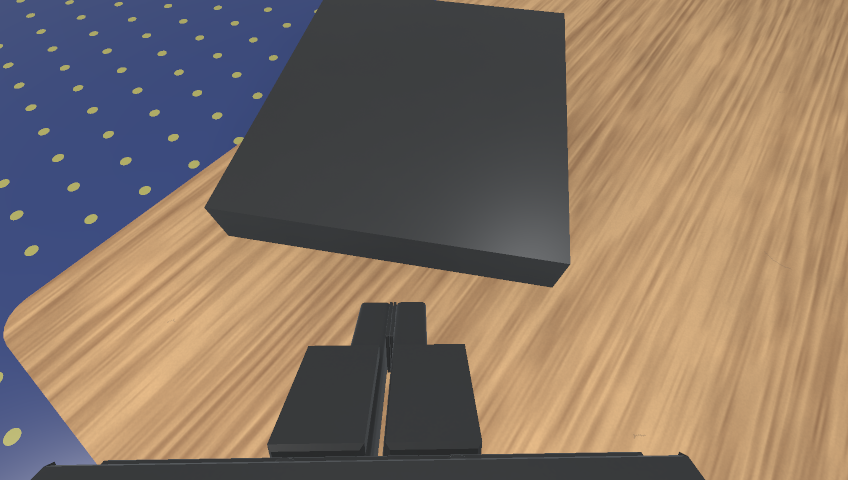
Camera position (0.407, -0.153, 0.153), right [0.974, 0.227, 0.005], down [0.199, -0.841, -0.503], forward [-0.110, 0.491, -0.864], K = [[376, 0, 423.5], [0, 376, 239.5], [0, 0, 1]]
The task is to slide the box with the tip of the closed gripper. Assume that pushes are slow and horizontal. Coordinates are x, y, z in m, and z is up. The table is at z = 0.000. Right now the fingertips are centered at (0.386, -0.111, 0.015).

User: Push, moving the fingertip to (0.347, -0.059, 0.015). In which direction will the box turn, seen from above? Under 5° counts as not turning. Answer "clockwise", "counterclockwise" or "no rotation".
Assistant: clockwise

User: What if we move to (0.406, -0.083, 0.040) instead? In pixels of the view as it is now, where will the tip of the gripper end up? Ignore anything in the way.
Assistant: (464, 232)

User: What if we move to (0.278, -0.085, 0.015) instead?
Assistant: (175, 208)

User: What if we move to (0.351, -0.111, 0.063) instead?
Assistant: (260, 235)

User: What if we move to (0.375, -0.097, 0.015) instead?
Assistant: (378, 280)
